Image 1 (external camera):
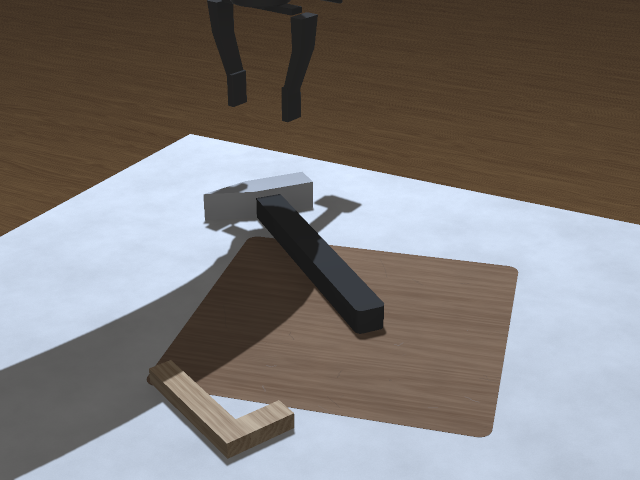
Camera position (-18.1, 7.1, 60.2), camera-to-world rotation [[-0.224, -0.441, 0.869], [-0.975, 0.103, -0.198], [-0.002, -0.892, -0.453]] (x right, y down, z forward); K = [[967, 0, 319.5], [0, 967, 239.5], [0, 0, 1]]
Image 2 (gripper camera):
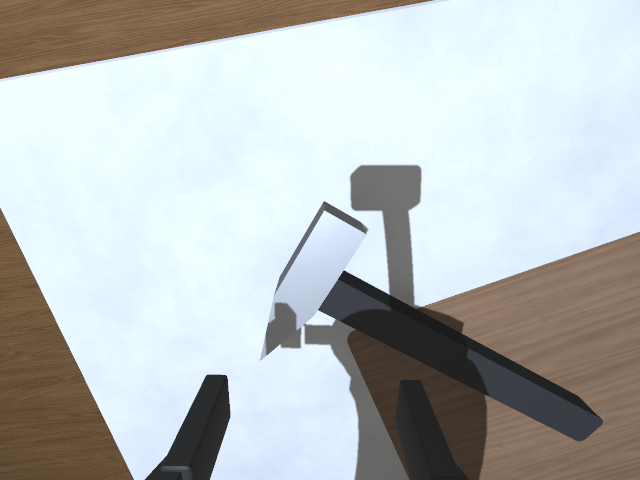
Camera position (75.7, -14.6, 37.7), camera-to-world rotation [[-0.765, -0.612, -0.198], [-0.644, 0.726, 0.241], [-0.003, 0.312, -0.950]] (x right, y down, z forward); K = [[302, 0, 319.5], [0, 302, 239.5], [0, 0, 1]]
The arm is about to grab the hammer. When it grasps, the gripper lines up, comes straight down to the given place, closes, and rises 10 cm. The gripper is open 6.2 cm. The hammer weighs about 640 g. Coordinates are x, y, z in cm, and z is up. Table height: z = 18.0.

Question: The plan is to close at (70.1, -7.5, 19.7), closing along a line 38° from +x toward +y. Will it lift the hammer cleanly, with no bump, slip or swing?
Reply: No.
